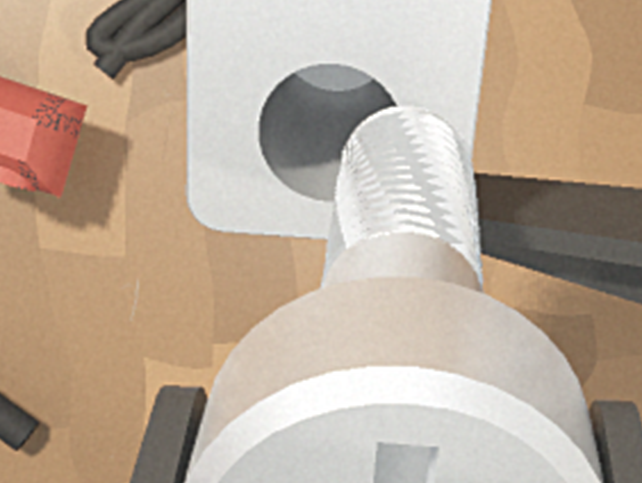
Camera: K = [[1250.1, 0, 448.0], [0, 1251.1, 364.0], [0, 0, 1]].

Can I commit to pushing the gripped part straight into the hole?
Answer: Not yet. Tilt the gripped part's back end 3° to the right, pivoting on its tip. Move the gripped part 8.9 mm to the left and 3.8 mm nearer to the camera. Then slide it straight in.
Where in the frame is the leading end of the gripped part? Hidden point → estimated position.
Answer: [406, 166]
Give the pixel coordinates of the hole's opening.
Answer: [331, 134]
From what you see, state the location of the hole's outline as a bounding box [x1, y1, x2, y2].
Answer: [258, 63, 403, 201]
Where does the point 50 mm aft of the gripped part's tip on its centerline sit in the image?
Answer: [399, 384]
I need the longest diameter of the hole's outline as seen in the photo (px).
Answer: 146 px
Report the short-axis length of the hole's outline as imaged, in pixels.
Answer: 137 px
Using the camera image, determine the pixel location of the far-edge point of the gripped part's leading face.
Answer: [406, 222]
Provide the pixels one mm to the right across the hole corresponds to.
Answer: 8.5
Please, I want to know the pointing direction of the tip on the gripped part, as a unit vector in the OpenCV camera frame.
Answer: [-0.02, -0.51, 0.86]
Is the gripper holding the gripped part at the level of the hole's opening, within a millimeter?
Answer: yes
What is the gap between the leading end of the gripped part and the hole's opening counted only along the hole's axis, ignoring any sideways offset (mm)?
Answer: 0.8 mm
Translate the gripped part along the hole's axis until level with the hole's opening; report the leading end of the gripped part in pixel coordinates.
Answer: [406, 164]
